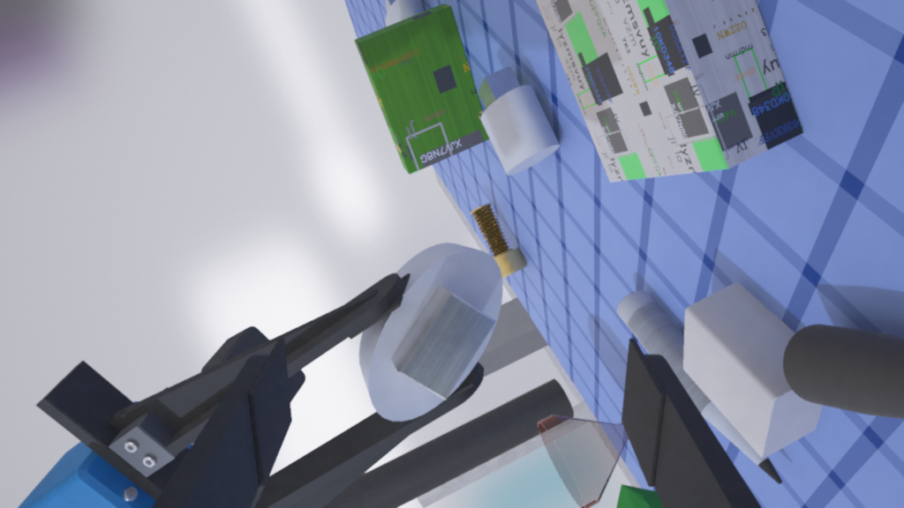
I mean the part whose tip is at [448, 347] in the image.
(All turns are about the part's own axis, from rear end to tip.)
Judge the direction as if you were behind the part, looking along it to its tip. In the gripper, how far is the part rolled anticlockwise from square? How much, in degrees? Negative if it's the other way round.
-14
